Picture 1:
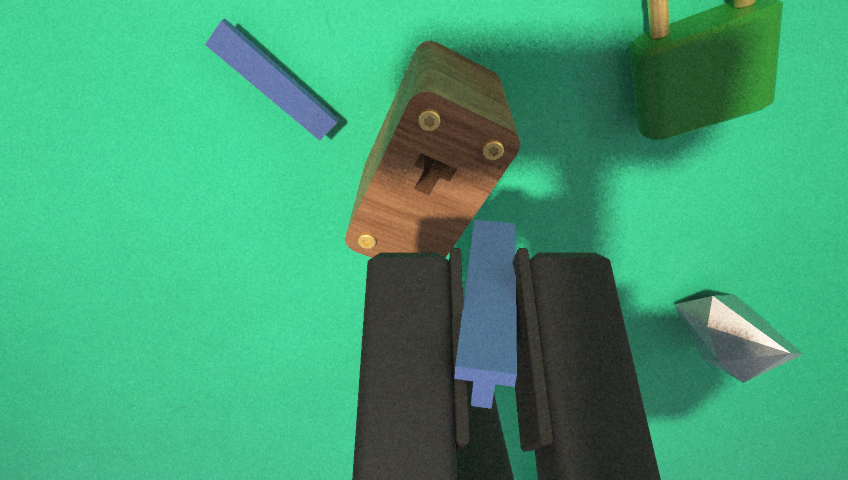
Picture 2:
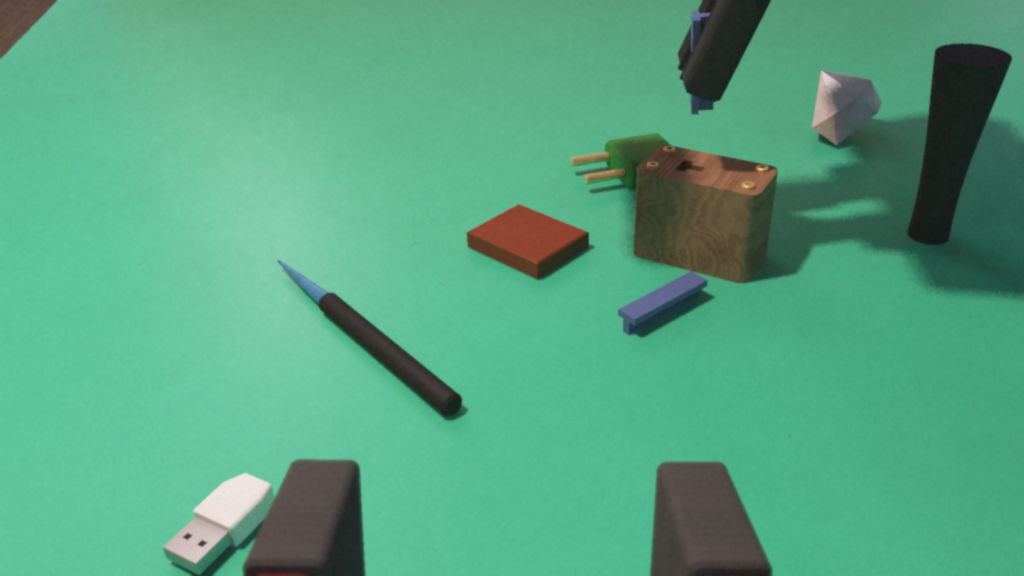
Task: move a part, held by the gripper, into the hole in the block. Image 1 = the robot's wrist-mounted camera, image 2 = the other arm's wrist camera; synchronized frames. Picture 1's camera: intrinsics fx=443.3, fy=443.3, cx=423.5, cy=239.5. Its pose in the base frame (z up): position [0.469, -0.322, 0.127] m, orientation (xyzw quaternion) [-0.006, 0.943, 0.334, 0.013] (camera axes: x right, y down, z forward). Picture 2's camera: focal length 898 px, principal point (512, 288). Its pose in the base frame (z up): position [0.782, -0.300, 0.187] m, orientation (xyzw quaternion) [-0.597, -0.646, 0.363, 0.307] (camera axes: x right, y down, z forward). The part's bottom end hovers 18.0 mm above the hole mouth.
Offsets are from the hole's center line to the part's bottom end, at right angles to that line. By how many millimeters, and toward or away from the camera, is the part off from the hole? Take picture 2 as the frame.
13.5 mm away from the camera.

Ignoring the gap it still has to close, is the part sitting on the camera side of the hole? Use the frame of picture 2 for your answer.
No

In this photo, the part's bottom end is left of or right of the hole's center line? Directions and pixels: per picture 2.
Right

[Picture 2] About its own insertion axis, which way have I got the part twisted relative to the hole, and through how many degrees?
Counterclockwise, through 26 degrees.

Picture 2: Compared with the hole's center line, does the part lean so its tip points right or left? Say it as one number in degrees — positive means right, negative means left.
3

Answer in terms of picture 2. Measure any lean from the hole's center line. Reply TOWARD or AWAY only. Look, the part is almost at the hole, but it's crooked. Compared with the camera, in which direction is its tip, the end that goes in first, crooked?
AWAY

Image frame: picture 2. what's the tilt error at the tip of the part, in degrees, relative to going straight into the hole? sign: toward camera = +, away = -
-8°
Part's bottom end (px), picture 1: (492, 238)
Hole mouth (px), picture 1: (430, 177)
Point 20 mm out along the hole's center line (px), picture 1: (428, 229)
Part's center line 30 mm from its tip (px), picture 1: (485, 350)
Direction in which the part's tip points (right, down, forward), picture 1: [0.16, -0.57, 0.81]
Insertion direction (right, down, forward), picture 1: [0.03, -0.63, 0.78]
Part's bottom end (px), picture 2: (701, 108)
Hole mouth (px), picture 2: (691, 167)
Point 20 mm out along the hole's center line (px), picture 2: (695, 117)
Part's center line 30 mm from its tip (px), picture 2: (703, 33)
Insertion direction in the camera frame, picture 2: [0.04, 0.84, 0.55]
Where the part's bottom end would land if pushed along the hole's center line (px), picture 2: (698, 152)
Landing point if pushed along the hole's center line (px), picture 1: (485, 190)

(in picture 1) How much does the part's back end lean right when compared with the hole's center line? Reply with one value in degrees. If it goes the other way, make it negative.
-7

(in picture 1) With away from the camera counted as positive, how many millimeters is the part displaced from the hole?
4.9 mm

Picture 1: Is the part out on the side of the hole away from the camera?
Yes
